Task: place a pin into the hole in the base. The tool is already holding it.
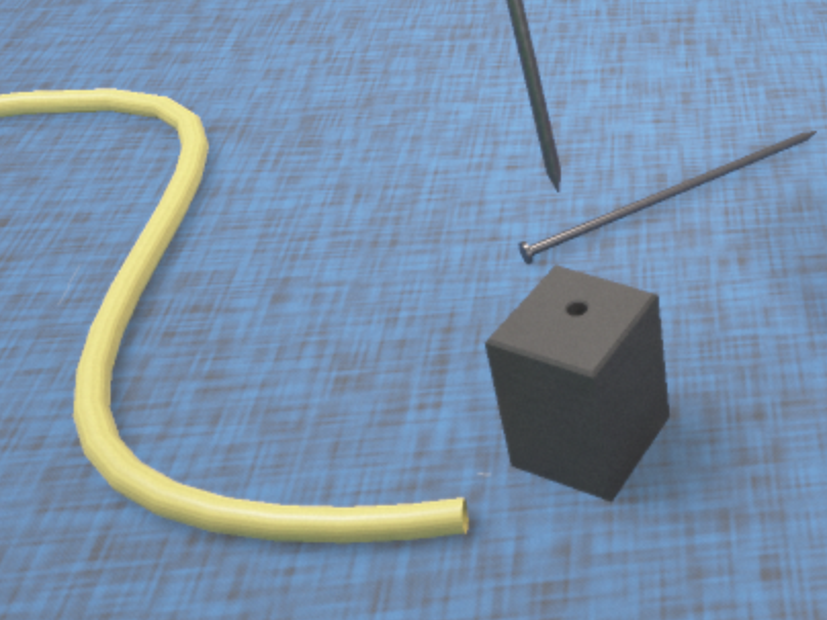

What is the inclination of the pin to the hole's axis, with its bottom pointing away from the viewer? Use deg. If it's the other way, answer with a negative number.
-19
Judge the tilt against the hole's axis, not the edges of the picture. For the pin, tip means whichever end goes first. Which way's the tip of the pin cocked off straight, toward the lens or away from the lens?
Toward
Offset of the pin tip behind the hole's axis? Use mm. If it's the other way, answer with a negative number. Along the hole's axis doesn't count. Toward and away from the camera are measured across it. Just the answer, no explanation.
-1.2
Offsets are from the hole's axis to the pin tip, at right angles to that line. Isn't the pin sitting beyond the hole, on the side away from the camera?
No
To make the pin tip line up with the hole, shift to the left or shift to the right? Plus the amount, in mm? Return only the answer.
0.2 mm right
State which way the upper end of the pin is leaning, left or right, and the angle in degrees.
Left, 4 degrees
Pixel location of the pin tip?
(558, 192)
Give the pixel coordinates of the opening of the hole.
(577, 307)
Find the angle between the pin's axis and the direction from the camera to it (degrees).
73
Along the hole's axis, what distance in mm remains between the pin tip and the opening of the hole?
25.1 mm
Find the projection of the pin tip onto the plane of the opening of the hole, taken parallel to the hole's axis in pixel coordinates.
(576, 312)
